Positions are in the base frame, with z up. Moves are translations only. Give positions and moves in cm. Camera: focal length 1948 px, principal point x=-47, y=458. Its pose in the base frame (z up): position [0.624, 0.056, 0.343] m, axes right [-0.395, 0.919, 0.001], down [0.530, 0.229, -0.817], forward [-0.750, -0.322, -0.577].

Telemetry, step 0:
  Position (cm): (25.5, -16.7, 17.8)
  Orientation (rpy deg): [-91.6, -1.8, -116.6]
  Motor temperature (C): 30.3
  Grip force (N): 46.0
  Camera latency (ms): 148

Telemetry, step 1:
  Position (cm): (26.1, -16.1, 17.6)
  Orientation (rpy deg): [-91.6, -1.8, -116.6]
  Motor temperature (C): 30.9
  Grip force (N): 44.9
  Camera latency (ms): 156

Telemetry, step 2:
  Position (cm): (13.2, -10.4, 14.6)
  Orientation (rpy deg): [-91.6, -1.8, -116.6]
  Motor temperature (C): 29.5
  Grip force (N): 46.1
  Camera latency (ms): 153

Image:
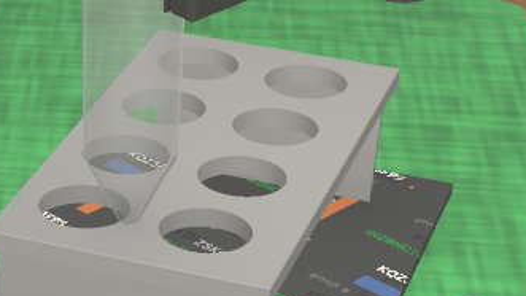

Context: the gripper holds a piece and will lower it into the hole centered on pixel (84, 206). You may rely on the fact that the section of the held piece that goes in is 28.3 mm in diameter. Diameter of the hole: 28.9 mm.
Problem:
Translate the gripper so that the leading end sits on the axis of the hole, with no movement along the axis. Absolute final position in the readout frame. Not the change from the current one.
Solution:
(12.9, -12.0, 14.6)
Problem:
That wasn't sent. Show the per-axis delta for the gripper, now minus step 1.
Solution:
(-12.9, 5.7, -3.0)
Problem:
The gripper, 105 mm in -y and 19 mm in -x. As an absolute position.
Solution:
(11.3, -20.9, 14.6)
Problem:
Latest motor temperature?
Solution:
29.5 C
